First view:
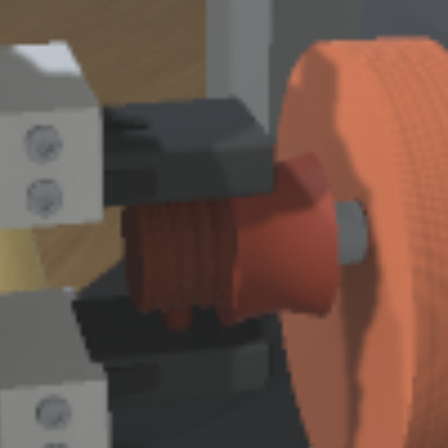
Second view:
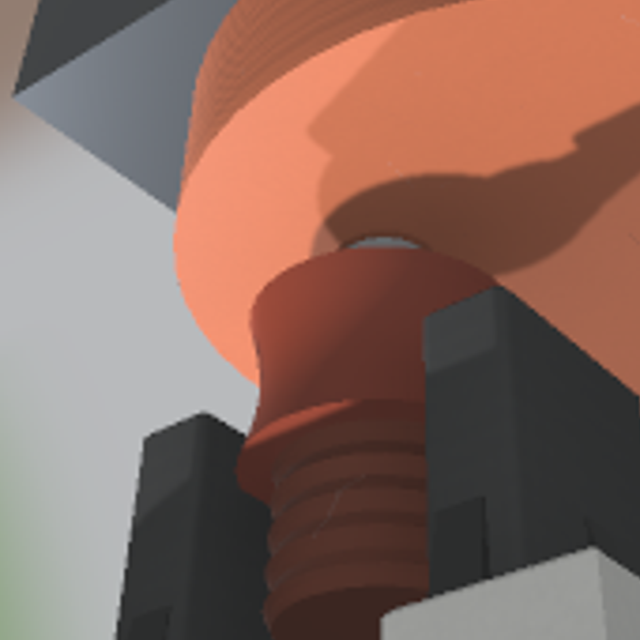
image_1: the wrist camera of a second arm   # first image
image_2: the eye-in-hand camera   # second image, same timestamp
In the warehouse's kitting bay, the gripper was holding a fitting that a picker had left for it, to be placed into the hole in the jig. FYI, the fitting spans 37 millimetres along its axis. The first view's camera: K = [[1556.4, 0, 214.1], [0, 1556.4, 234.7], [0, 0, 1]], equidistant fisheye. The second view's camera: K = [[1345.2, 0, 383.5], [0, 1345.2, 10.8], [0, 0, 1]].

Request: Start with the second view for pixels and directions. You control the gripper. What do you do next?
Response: It's lined up and straight, so slide it straight in.
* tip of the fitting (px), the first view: [357, 231]
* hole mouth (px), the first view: [360, 231]
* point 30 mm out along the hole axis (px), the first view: [178, 246]
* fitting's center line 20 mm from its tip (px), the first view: [237, 241]
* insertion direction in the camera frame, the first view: [0.97, -0.08, 0.21]
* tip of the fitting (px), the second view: [384, 265]
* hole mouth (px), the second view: [384, 262]
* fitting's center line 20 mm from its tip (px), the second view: [383, 445]
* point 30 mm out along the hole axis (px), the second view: [383, 547]
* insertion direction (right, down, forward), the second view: [0.00, -0.69, 0.72]
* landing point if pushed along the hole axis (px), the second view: [384, 262]
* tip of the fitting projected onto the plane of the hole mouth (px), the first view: [360, 230]
